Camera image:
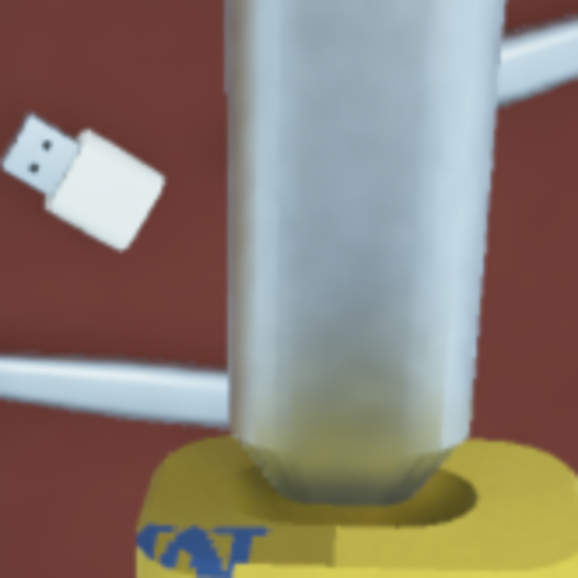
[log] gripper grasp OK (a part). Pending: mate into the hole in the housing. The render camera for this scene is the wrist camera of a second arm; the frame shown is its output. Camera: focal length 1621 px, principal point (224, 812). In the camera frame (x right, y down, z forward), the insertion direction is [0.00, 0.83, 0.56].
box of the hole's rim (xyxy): [224, 459, 477, 528]
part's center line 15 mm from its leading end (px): (355, 236)
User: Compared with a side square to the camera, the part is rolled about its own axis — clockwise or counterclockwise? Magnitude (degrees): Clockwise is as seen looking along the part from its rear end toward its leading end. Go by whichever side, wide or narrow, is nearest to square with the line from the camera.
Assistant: 0°
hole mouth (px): (350, 492)
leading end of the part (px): (345, 487)
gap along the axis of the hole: 0.2 mm
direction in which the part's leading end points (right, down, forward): [0.01, 0.82, 0.57]
